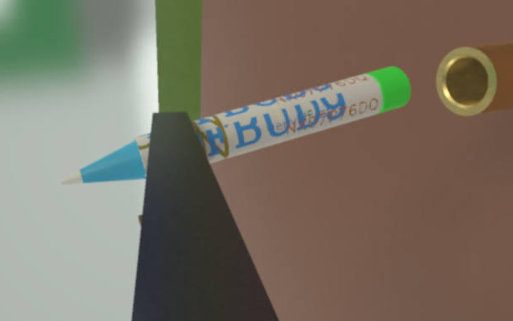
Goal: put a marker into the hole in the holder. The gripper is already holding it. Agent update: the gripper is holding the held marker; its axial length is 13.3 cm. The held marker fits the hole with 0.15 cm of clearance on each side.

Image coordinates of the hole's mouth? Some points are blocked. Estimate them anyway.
(464, 81)

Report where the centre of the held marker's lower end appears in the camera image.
(397, 86)

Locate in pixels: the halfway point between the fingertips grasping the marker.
(170, 144)

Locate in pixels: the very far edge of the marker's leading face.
(385, 87)

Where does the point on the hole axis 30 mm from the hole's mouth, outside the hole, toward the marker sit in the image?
(400, 89)

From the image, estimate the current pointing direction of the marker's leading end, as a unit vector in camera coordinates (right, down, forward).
[0.95, -0.26, 0.18]

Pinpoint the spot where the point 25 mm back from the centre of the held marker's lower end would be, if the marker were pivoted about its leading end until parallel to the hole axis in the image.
(341, 93)

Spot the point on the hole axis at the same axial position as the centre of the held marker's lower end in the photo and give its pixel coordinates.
(404, 89)

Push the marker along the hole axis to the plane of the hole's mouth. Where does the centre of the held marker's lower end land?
(455, 78)

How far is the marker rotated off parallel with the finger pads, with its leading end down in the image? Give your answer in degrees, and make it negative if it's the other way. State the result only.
-8

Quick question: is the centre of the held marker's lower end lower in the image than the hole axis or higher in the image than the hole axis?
Higher

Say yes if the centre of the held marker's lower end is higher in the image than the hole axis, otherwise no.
Yes

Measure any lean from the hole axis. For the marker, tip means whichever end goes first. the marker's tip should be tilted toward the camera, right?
no

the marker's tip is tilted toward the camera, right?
yes

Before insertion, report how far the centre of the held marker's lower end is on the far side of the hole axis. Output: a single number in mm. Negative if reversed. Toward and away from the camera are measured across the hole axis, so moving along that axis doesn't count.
+3.8

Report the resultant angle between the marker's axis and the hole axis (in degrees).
8
